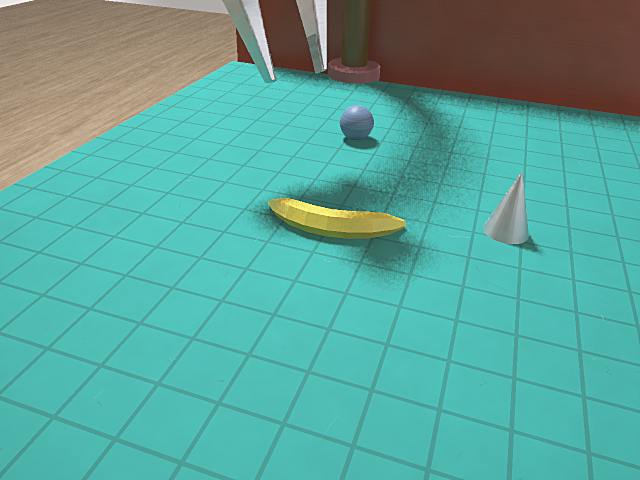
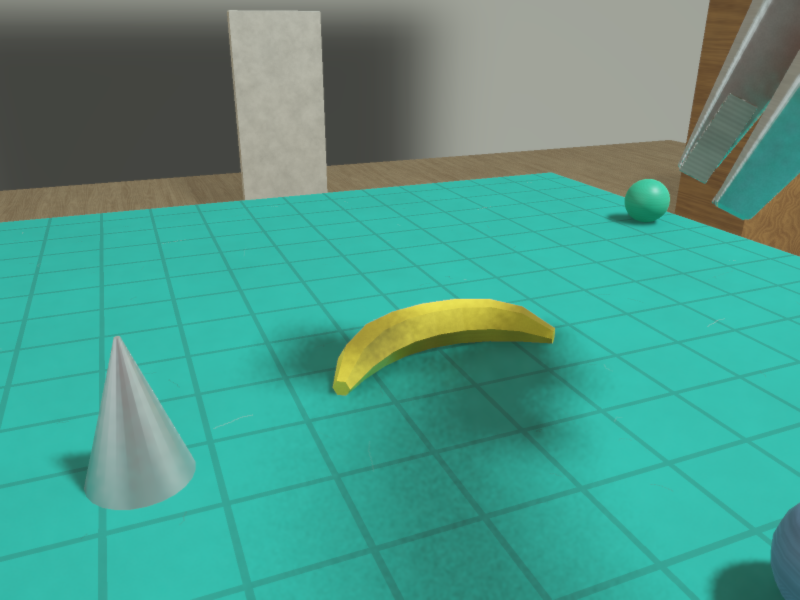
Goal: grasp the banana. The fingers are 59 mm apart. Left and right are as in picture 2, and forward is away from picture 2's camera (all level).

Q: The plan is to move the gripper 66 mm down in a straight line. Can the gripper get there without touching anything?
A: Yes
